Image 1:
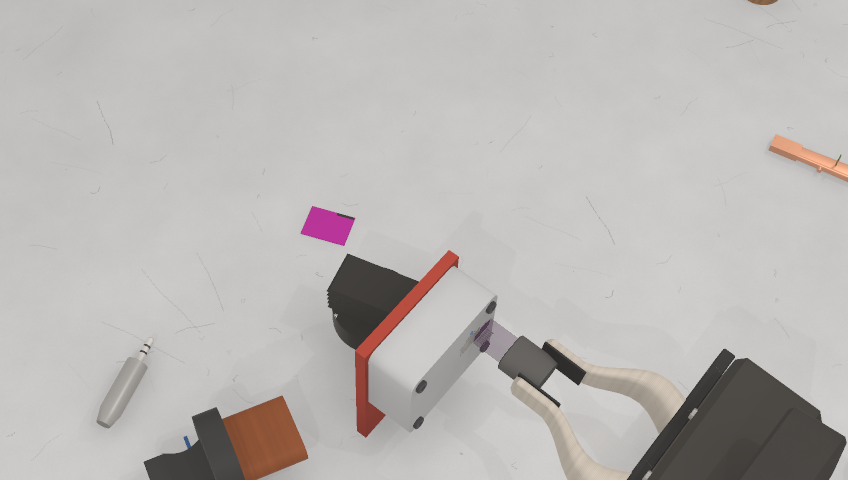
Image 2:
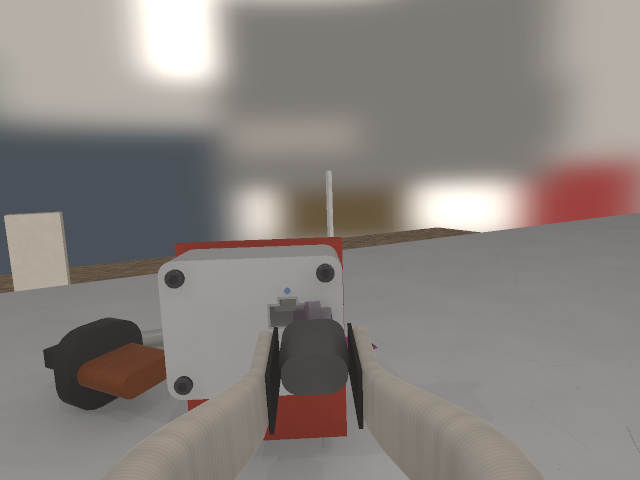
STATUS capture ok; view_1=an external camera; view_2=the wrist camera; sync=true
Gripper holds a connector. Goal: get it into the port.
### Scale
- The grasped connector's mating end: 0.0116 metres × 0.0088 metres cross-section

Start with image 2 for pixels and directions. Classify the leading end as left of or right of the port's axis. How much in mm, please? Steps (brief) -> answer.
Leading end at (313, 317), port at (288, 315)
Gap along the axis ≈ 0.6 mm
Pushed straight in, it lands at (313, 316)
Its miss has a component of 24.6 px right
Scale that way ≈ 3.09 px/mm
Offset = 24.6 / 3.09 = 8.0 mm
Final answer: right, 8.0 mm

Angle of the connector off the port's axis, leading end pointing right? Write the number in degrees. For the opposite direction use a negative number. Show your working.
Leading end at (313, 317)
30 mm back along its center line: (314, 365)
If it were straight, that would be at (314, 359)
The difference has a component of 0.8 px right
At about 4.06 px/mm, that's 0.8 / 4.06 = 0.2 mm
Its tail end leans asin(0.2 / 30) = 0° that way
Final answer: 0

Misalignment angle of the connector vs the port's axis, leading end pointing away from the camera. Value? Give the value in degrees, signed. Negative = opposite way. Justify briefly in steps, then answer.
If it were straight, the connector would be seen about 20° from end-on
It's seen about 23° from end-on
Its tail end leans 23 - 20 = 3° farther from the camera, so its leading end points closer to the camera
Final answer: -3

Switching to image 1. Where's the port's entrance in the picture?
(469, 341)

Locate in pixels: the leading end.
(481, 330)

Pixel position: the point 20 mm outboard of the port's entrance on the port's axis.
(507, 368)

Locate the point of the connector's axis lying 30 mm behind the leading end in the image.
(538, 372)

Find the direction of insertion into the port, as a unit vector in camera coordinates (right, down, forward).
[-0.78, -0.54, 0.31]

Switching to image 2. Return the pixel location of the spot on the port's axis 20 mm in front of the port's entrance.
(284, 340)

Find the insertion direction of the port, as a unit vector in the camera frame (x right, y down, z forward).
[-0.03, -0.13, 0.99]

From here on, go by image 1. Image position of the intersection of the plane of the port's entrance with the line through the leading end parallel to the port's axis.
(480, 329)

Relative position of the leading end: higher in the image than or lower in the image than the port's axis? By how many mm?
higher, 6.9 mm
